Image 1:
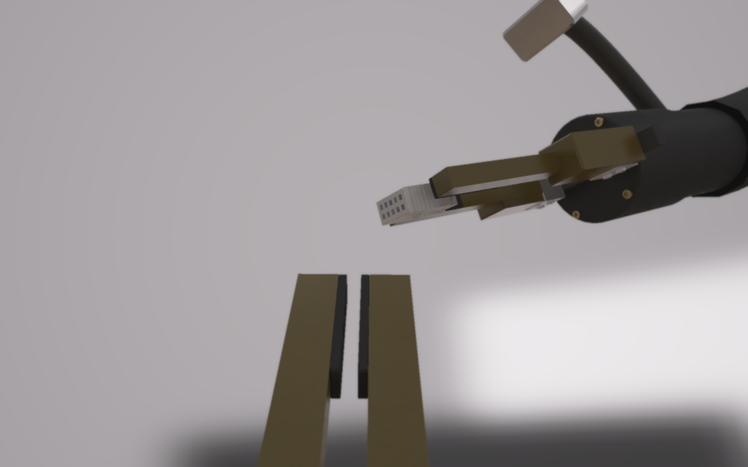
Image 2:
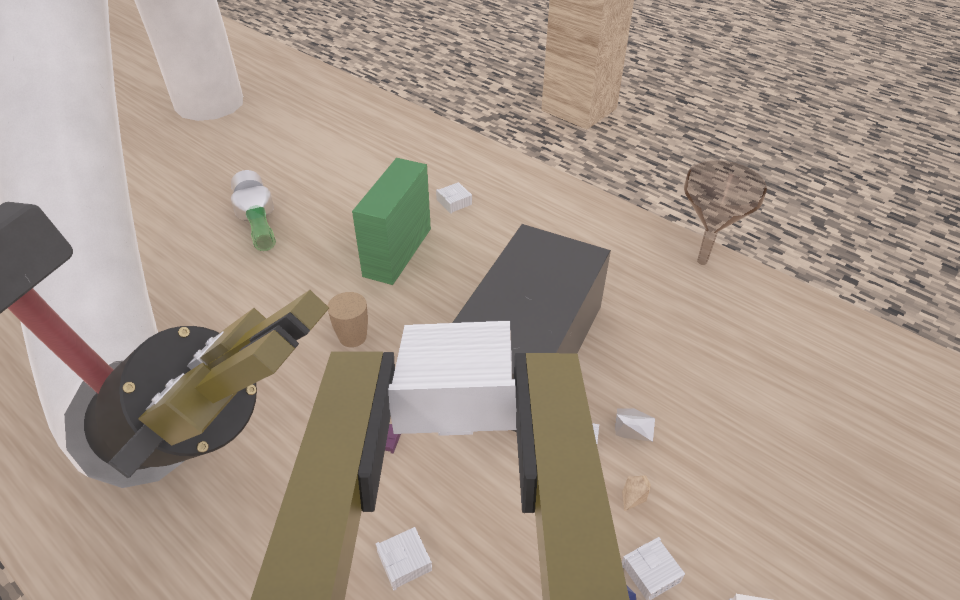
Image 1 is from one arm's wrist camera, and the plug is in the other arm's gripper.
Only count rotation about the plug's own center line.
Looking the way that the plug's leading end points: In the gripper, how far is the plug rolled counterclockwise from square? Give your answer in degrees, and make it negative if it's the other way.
4
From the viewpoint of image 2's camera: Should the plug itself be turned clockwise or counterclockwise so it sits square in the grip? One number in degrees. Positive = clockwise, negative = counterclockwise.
4
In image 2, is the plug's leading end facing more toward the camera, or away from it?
away
